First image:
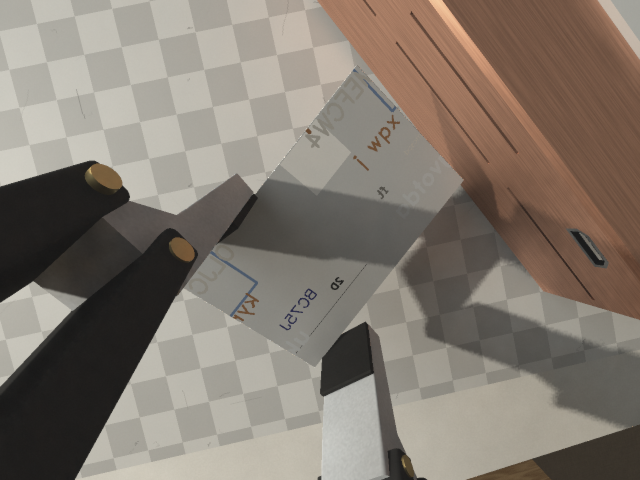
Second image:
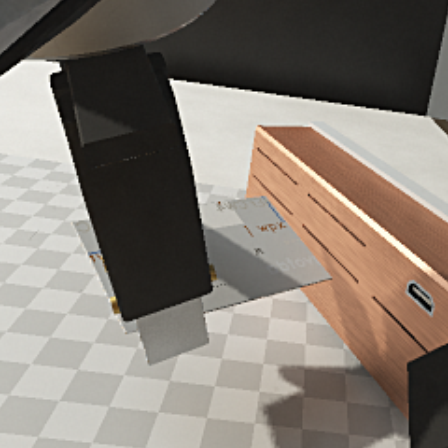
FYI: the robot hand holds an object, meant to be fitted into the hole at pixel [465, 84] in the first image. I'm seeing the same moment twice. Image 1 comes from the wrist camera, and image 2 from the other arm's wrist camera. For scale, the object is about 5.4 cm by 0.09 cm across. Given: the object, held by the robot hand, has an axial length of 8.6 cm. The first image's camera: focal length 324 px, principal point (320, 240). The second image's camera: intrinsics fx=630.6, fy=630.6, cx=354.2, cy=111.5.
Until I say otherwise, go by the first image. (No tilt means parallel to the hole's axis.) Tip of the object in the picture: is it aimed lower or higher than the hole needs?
higher
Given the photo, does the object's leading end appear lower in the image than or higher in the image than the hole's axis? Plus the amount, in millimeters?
0.2 mm lower
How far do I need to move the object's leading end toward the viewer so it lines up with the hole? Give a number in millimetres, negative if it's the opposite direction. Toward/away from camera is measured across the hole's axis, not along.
6.9
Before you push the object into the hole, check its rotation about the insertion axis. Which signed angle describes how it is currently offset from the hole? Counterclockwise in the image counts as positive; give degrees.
-16°
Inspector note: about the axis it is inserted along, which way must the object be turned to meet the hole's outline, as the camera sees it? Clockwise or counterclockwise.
counterclockwise
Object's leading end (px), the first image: (414, 127)
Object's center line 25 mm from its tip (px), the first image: (367, 186)
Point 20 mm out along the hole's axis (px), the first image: (414, 125)
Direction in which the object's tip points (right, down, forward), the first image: [0.62, -0.78, -0.01]
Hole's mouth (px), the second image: (334, 218)
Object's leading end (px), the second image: (296, 235)
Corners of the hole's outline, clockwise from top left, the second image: (308, 193), (364, 243), (363, 246), (308, 196)
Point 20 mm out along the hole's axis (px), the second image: (293, 220)
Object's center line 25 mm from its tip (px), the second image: (248, 244)
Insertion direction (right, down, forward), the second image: [0.85, 0.03, 0.52]
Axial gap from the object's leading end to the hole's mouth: 17.4 mm
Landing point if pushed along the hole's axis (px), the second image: (331, 232)
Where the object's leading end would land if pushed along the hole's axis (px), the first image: (455, 93)
